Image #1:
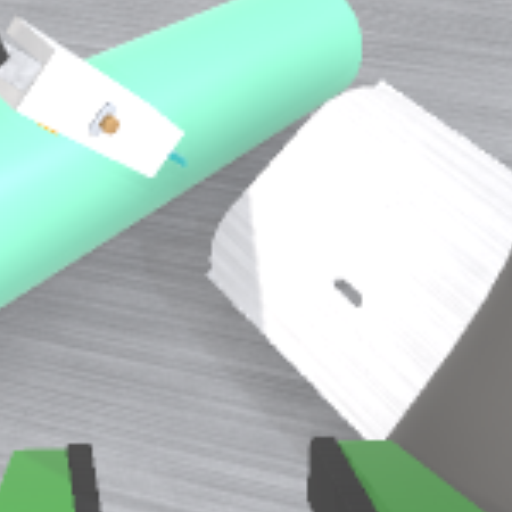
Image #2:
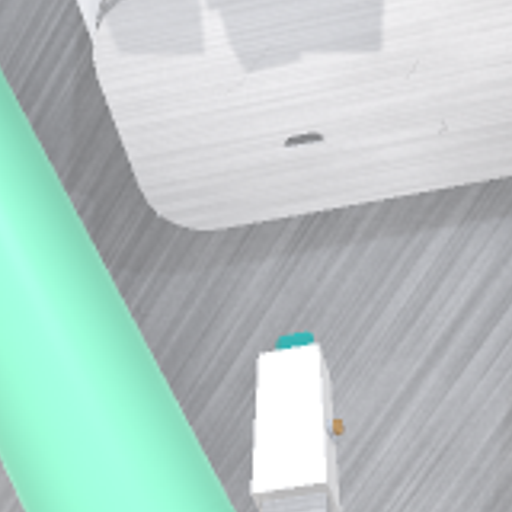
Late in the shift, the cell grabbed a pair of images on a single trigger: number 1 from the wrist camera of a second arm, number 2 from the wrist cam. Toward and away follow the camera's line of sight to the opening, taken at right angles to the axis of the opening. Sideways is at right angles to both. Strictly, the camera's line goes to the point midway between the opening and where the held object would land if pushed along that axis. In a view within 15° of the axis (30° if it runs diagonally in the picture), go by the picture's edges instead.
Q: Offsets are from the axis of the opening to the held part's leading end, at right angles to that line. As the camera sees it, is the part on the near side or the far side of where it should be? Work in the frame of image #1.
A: the far side

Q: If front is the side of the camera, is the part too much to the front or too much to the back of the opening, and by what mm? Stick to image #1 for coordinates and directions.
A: Too much to the back, 1.3 mm.

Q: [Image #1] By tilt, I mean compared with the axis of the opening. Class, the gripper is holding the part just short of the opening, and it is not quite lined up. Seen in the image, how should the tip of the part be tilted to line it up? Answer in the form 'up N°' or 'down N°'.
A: down 6°
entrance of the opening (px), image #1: (348, 291)
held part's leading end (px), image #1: (176, 155)
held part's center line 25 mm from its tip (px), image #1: (24, 67)
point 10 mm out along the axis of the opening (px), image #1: (312, 263)
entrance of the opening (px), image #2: (303, 140)
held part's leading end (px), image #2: (294, 335)
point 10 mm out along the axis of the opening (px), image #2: (303, 182)
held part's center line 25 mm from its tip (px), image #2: (296, 496)
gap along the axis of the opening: 41.1 mm
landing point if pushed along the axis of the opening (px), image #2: (295, 142)
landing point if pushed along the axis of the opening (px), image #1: (342, 286)

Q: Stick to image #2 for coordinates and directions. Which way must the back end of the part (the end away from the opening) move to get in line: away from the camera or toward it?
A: Toward it

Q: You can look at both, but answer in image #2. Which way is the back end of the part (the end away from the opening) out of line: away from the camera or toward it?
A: Away from the camera
